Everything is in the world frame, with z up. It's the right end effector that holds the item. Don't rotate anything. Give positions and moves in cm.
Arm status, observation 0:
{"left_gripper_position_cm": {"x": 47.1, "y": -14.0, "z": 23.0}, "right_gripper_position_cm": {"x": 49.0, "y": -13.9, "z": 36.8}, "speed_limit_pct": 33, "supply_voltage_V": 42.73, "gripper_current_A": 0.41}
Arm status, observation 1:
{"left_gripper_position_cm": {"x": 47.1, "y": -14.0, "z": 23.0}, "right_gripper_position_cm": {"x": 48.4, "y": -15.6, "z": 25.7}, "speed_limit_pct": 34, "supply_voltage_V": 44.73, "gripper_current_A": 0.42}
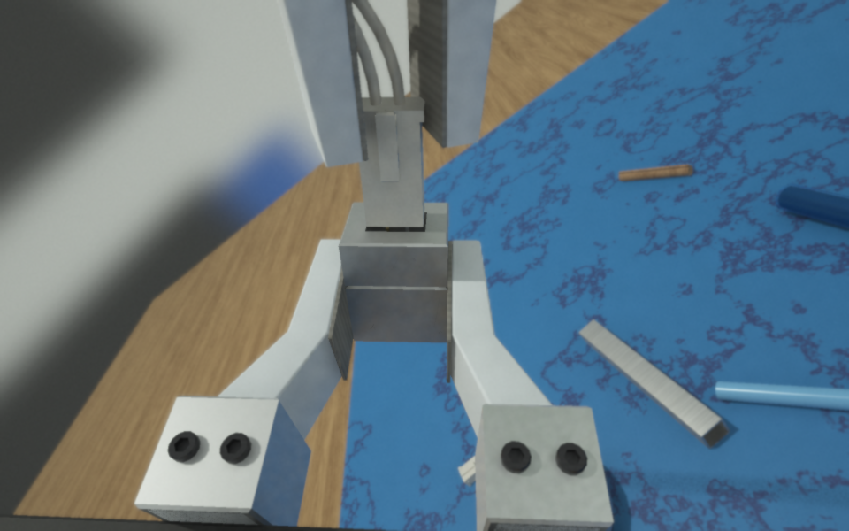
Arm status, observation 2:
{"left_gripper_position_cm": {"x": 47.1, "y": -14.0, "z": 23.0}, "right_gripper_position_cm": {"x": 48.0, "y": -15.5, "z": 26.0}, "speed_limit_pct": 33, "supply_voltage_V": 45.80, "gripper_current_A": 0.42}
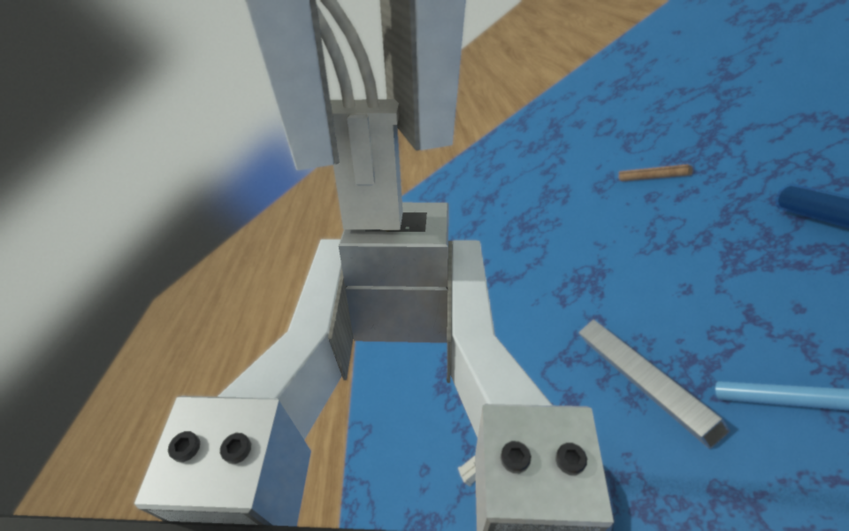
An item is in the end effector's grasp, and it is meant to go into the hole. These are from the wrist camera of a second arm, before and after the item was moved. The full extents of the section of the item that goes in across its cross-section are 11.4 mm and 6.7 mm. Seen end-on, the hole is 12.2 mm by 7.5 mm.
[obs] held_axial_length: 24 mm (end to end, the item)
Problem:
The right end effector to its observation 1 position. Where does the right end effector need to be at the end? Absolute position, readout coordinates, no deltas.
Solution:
{"x": 48.4, "y": -15.6, "z": 25.7}

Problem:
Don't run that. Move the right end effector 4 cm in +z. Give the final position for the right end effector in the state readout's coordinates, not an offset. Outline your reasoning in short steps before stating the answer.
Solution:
Now at {"x": 48.0, "y": -15.5, "z": 26.0}
Move by {"x": 0.0, "y": 0.0, "z": 4.0}
x: 48.0 + 0.0 = 48.0
y: -15.5 + 0.0 = -15.5
z: 26.0 + 4.0 = 30.0
=> {"x": 48.0, "y": -15.5, "z": 30.0}
